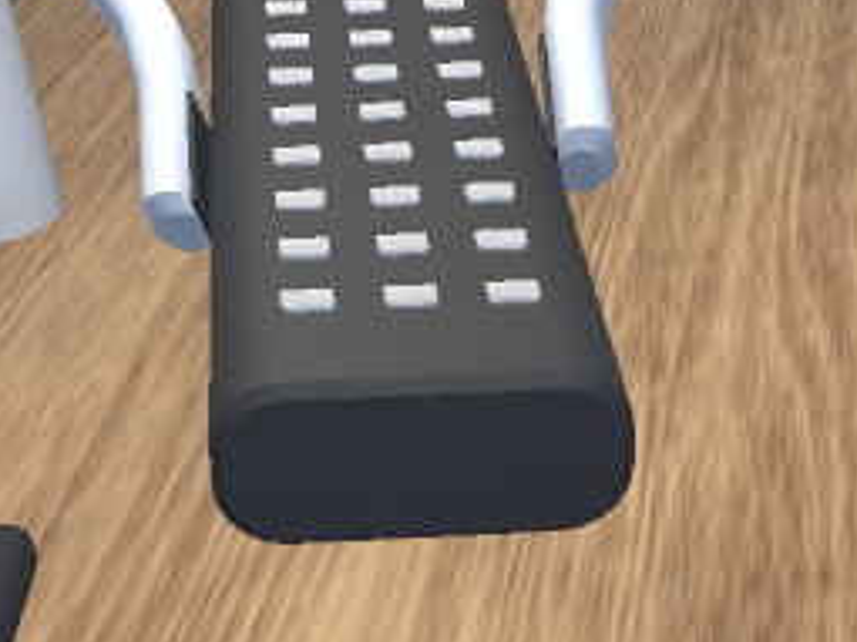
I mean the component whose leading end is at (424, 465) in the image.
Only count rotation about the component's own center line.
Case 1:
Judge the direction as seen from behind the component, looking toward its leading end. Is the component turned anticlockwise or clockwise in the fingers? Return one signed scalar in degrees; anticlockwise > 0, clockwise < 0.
10

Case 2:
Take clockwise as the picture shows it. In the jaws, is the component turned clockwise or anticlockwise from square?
Clockwise
